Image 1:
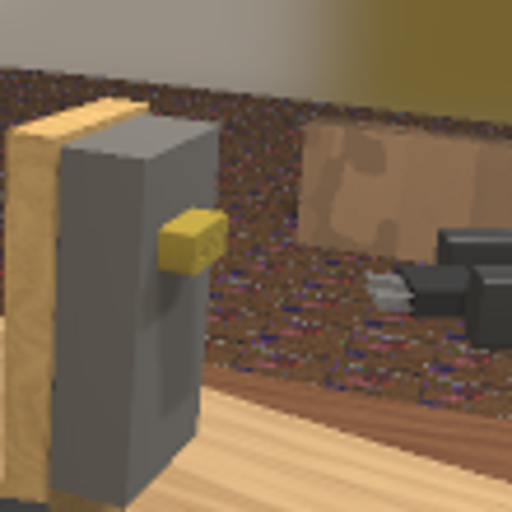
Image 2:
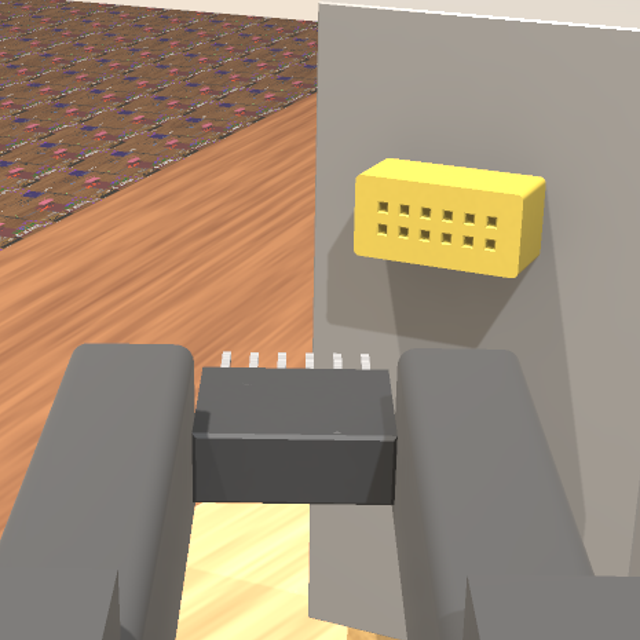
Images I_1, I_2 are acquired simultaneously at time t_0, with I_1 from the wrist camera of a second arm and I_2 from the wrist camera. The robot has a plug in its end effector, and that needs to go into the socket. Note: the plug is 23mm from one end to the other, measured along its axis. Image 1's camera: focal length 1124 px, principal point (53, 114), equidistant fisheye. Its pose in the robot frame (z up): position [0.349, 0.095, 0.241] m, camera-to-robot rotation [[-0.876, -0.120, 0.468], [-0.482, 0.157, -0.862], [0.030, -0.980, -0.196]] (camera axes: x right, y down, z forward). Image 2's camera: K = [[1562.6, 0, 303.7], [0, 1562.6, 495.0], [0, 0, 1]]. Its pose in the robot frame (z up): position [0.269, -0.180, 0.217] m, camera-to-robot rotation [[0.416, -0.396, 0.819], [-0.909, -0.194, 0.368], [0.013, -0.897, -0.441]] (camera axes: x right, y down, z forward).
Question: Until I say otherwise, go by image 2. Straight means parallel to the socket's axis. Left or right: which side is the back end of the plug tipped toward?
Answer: Right
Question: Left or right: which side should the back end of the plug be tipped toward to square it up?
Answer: Left
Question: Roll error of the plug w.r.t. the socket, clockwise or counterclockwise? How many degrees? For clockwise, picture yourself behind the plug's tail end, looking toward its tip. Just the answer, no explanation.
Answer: 0 degrees
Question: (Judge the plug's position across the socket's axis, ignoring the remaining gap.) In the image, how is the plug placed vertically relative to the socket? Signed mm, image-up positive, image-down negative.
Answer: -4.2 mm
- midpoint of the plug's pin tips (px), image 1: (371, 291)
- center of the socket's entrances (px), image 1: (211, 244)
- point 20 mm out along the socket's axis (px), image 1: (299, 259)
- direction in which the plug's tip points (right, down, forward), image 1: [-1.00, -0.03, 0.07]
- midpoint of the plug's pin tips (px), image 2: (295, 369)
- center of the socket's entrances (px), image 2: (435, 226)
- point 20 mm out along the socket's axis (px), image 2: (366, 277)
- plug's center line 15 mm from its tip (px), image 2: (294, 433)
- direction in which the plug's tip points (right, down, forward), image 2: [0.00, -0.43, 0.90]
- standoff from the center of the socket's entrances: 36.2 mm
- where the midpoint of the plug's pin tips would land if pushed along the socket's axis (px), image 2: (431, 262)
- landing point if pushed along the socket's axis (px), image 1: (209, 262)
